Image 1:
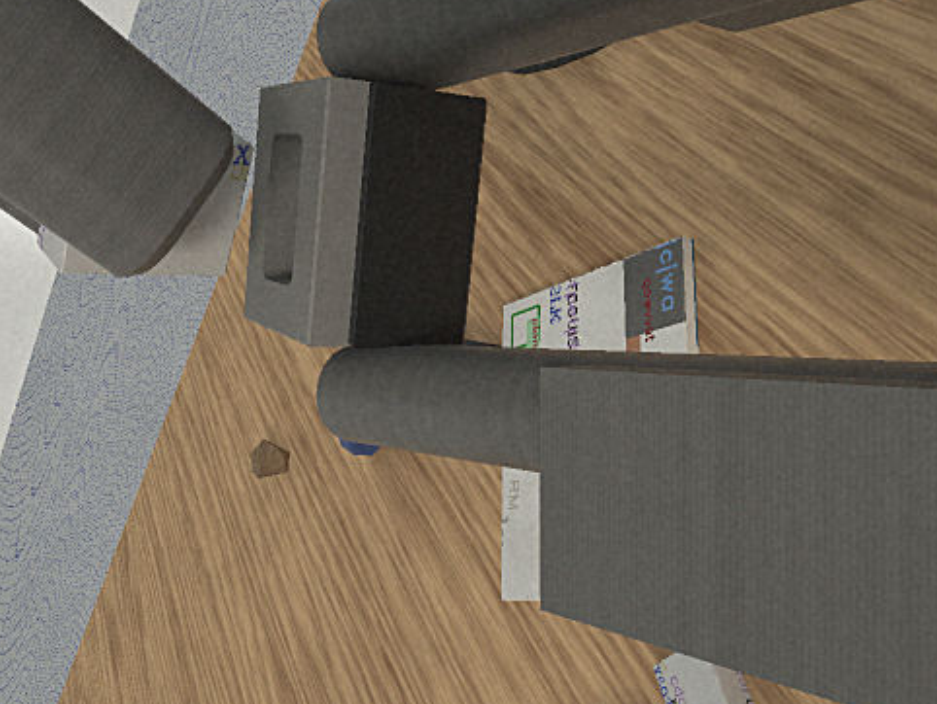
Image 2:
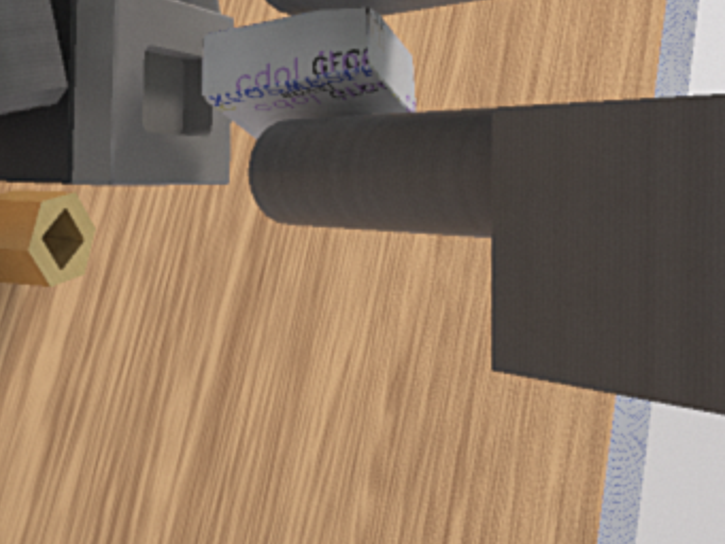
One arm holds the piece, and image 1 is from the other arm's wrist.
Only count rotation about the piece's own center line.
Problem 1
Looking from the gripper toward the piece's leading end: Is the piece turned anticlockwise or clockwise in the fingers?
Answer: clockwise
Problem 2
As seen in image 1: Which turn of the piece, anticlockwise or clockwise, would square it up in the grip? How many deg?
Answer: 18° anticlockwise
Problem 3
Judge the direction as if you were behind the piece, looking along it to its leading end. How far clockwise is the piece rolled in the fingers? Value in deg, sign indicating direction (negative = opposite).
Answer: 18
